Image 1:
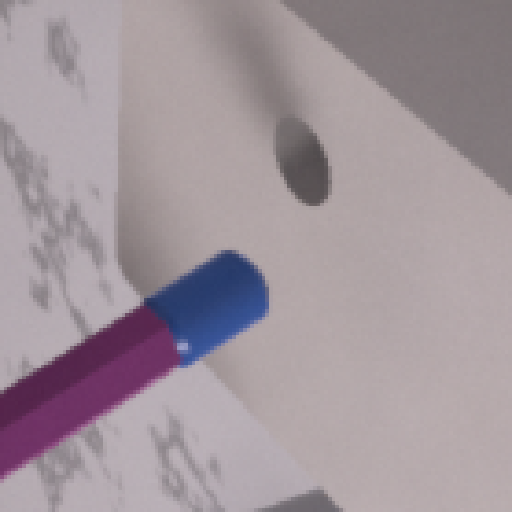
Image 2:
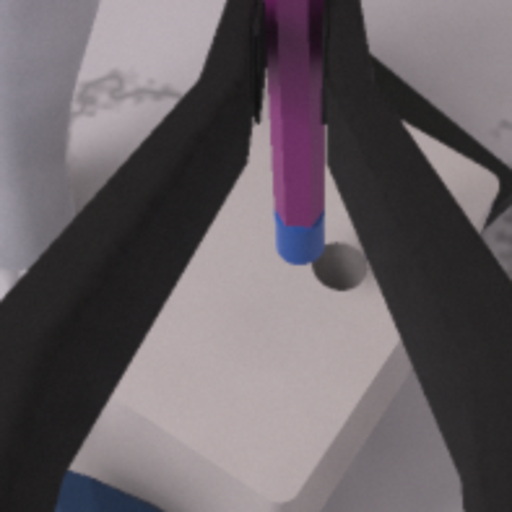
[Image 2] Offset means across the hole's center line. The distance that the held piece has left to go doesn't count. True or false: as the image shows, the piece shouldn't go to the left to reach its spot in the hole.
True
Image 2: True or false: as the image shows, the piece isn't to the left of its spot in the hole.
False
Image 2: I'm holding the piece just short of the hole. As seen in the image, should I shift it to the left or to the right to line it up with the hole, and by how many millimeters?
To the right, 7.8 mm
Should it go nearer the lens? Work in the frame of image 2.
No
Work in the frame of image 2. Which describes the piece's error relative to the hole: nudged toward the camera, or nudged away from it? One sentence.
It's nudged toward the camera.
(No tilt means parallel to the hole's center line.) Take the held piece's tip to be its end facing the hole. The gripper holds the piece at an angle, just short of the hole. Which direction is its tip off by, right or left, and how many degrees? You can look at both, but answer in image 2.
Right, 8 degrees
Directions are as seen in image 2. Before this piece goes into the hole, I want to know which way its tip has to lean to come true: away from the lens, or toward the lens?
Toward the lens
